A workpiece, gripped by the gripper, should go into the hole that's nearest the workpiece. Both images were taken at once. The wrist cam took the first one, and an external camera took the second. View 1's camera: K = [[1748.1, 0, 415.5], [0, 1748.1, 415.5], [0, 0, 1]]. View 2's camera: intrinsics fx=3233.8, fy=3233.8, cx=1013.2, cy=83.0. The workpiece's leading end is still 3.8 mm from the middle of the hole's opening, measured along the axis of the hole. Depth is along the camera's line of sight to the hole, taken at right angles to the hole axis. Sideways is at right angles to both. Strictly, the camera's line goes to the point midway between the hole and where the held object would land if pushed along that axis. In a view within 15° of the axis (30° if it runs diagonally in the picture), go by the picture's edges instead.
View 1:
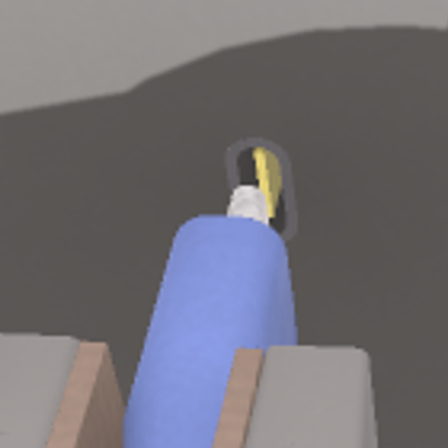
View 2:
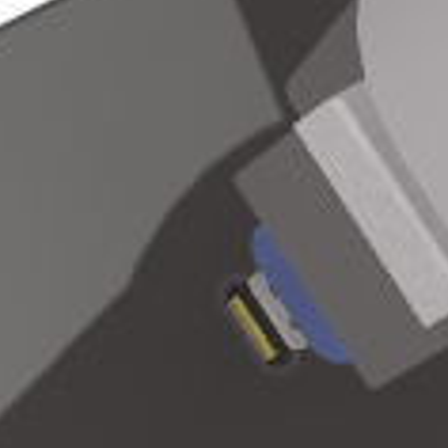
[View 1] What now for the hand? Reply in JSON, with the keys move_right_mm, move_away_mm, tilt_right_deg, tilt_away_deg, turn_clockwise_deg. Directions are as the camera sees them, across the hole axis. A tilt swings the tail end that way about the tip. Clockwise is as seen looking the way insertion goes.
{"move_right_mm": 0.0, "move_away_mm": 0.0, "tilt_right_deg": 0, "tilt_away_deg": 0, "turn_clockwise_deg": 0}
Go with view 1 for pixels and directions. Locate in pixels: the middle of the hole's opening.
(262, 192)
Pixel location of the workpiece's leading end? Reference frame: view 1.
(254, 224)
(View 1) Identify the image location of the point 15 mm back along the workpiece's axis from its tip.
(220, 365)
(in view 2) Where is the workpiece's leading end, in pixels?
(277, 312)
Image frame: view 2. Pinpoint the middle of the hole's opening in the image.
(258, 324)
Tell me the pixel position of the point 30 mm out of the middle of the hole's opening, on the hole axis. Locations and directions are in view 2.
(417, 218)
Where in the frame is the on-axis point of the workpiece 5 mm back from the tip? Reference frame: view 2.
(302, 295)
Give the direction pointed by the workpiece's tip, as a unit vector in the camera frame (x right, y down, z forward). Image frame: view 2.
[-0.63, 0.36, 0.68]
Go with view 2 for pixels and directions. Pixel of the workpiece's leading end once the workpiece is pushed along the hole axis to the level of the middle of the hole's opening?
(258, 324)
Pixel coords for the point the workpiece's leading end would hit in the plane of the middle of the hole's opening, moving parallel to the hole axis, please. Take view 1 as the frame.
(262, 192)
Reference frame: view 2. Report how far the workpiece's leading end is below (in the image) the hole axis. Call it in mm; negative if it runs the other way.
0
